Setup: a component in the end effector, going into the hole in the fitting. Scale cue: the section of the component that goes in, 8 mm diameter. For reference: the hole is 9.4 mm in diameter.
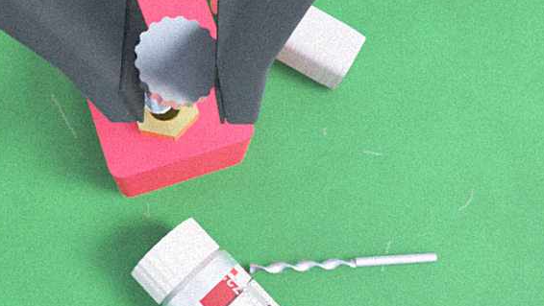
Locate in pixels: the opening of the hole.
[164, 105]

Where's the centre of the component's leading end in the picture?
[157, 100]

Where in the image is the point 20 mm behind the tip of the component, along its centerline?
[168, 81]

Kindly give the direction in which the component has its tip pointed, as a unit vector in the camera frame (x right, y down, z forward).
[-0.29, 0.09, 0.95]

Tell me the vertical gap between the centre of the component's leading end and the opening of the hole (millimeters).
5

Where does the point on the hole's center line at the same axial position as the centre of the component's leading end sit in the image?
[163, 98]

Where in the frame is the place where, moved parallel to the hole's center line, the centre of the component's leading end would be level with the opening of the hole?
[158, 106]

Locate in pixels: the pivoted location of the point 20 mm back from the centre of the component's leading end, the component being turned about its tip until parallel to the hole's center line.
[154, 68]

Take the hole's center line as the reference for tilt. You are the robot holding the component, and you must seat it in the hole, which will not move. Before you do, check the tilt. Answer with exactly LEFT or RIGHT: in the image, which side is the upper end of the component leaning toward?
RIGHT

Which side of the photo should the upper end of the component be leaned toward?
The left.

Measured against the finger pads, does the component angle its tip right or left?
left

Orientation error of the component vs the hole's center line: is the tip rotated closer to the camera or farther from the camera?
farther

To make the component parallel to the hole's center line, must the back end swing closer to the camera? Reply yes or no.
no
